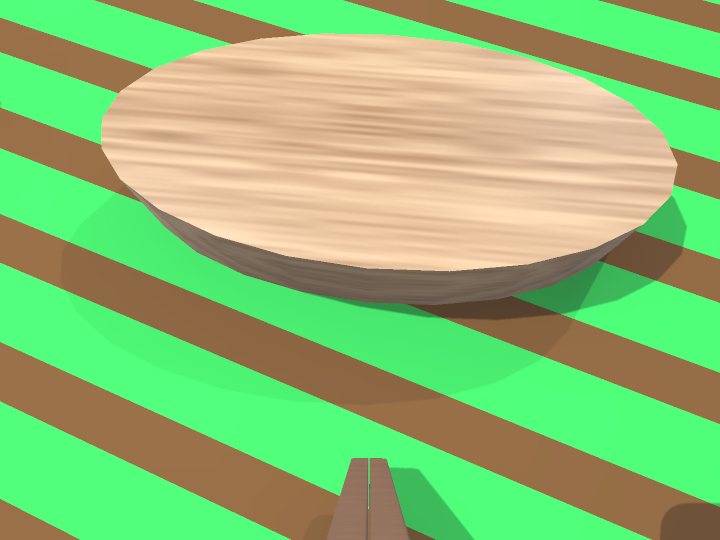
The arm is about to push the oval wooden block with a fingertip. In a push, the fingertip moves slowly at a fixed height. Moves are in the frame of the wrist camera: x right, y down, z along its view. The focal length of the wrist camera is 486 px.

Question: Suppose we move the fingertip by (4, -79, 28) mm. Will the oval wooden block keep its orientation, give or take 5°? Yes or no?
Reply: Yes

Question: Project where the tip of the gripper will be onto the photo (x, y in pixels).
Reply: (381, 179)

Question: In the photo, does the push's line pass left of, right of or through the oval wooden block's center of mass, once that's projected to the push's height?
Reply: Through it

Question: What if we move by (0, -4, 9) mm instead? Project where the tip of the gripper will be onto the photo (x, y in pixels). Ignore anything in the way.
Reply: (368, 440)

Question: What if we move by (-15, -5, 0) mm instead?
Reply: (308, 450)

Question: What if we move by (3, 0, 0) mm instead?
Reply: (380, 468)
